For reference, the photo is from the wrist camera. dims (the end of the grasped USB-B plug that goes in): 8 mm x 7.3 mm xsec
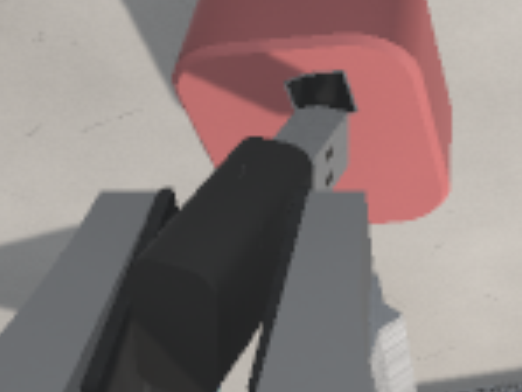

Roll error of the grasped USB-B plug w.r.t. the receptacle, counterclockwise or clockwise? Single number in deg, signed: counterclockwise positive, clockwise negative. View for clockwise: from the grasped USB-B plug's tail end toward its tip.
-6.2
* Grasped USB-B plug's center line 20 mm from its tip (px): [240, 241]
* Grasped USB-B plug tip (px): [323, 132]

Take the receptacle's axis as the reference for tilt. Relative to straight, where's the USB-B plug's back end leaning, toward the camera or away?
It's leaning toward the camera.

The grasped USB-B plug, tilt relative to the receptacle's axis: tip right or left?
Right

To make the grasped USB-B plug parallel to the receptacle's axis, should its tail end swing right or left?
Right
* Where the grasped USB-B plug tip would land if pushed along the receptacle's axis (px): [326, 112]
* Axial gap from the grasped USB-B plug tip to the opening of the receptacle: 3.0 mm
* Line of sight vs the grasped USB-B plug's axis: 42.5°
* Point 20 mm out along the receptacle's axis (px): [291, 251]

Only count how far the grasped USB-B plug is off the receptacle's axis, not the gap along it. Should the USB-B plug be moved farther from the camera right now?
No

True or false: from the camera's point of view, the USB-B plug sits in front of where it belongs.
False

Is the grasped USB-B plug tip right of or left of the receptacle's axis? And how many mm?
1.2 mm right

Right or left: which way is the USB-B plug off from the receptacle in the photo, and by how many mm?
Right, 1.2 mm
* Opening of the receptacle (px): [320, 94]
